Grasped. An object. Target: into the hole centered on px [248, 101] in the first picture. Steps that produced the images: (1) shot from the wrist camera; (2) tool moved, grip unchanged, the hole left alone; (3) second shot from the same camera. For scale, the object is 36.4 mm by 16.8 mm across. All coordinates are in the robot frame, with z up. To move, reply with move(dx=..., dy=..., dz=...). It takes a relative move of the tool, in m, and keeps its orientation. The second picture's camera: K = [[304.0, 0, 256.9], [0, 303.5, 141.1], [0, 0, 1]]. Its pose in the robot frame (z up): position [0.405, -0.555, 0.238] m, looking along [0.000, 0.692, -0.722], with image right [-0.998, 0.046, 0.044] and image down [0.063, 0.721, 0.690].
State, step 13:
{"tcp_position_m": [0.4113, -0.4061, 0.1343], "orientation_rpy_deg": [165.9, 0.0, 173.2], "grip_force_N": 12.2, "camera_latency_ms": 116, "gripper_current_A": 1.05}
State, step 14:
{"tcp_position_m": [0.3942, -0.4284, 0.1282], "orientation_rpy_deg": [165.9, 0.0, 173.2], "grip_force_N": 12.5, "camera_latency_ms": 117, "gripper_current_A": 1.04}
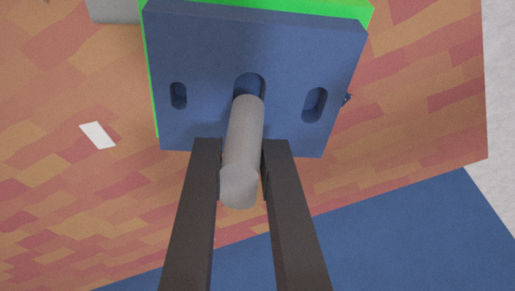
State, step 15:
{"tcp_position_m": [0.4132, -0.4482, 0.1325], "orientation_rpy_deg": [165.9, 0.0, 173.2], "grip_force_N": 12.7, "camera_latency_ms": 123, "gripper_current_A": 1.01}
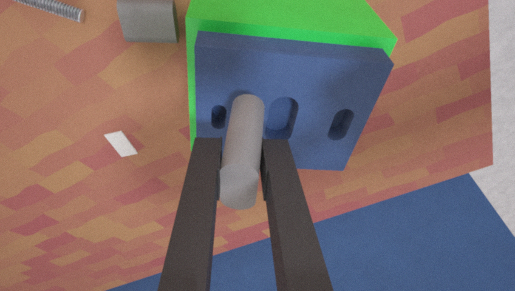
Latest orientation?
[165.9, 0.0, 173.2]
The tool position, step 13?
[0.4113, -0.4061, 0.1343]
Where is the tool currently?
[0.4132, -0.4482, 0.1325]
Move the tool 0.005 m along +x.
move(dx=0.0050, dy=0.0000, dz=0.0000)
